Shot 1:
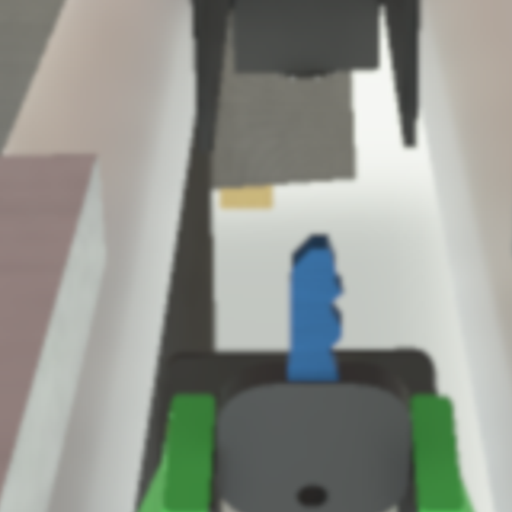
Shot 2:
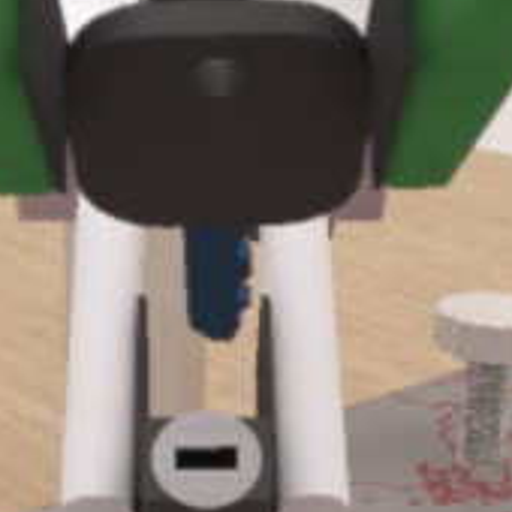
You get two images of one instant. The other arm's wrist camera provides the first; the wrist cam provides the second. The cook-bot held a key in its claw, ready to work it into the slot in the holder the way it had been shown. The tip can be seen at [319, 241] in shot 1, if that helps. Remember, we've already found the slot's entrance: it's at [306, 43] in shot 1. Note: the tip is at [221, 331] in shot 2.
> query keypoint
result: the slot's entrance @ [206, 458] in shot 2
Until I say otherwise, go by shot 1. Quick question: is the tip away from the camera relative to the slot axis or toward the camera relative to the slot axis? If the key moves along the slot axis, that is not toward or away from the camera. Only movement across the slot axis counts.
Toward
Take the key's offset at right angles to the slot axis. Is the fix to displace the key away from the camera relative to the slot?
Yes
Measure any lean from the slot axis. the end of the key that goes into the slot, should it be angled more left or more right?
left
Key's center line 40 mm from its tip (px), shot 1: [312, 493]
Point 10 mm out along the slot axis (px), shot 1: [307, 123]
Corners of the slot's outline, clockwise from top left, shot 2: [175, 446], [237, 446], [238, 469], [175, 469]
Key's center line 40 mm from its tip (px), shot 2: [216, 45]
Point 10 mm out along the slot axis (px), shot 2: [207, 414]
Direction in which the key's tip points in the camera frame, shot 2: [0.01, 0.50, 0.87]
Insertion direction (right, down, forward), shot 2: [-0.02, 0.53, 0.85]
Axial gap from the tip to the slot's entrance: 25.1 mm
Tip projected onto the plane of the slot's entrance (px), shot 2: [216, 452]
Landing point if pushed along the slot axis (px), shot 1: [317, 47]
